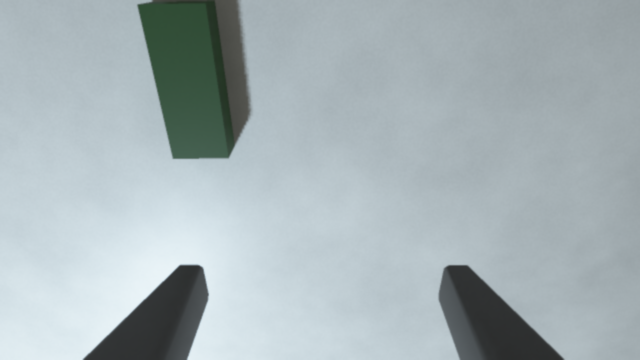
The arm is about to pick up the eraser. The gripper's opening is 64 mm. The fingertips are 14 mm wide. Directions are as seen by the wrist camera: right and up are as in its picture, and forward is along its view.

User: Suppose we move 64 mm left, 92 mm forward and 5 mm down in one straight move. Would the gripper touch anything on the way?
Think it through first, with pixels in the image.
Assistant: Path of the gripper's tip: (323, 281) to (198, 242)
Height above the table: 72 mm to -6 mm
After 105 mm, a finger hits the table at (273, 236).
Answer: Yes.

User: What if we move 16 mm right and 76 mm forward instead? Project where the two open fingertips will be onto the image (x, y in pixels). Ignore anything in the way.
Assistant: (287, 238) and (422, 238)

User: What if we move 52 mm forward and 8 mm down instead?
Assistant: (244, 267) and (400, 267)

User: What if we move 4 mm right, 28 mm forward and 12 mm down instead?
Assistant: (242, 293) and (426, 294)

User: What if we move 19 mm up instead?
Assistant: (206, 212) and (440, 212)

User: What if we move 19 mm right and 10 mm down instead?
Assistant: (275, 318) and (510, 318)

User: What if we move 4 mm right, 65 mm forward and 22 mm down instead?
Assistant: (259, 291) and (402, 291)
